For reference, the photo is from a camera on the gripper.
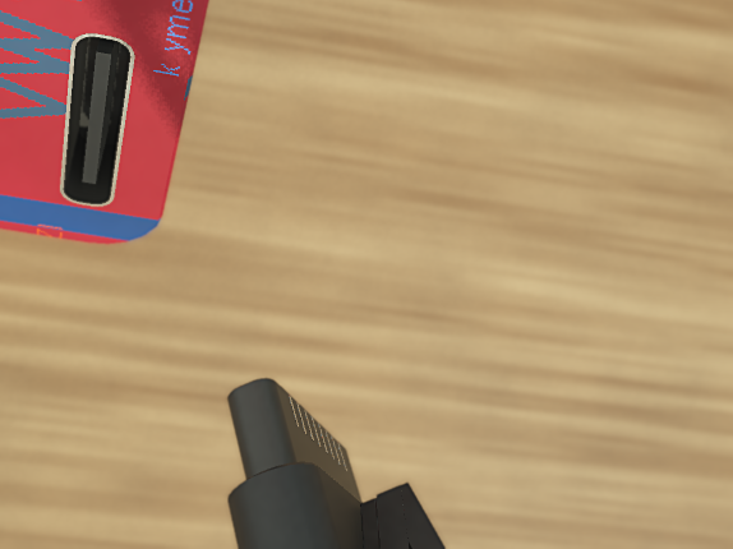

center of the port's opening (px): (94, 128)
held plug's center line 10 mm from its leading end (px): (316, 514)
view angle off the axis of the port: 52 degrees
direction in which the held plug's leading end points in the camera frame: [-0.28, -0.72, 0.64]
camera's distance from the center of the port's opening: 11.6 cm
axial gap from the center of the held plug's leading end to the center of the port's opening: 24.8 mm
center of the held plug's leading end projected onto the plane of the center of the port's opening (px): (302, 238)
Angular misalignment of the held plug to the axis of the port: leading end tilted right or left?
left
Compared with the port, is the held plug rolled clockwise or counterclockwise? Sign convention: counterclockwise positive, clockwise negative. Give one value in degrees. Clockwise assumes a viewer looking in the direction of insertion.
+32
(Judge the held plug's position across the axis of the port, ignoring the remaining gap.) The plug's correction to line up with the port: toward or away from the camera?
Toward
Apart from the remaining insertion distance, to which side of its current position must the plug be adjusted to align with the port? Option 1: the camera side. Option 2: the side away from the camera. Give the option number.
1
